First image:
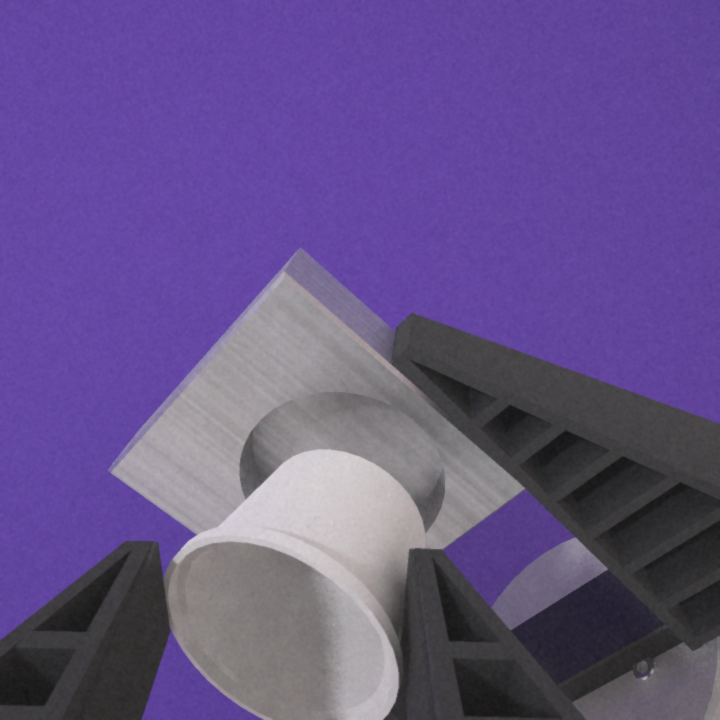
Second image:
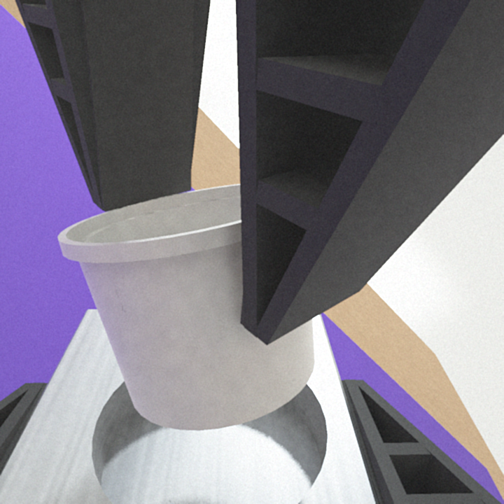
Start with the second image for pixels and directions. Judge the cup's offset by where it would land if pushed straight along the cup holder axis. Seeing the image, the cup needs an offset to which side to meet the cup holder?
The left
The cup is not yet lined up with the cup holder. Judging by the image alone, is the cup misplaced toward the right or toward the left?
Toward the right
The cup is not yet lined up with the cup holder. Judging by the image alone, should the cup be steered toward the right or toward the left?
Toward the left
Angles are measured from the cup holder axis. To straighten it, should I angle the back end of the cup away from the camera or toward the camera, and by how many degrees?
Toward the camera, 11.7 degrees
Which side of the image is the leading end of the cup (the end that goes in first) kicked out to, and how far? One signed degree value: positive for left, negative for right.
-9.3°
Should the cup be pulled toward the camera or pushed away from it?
pushed
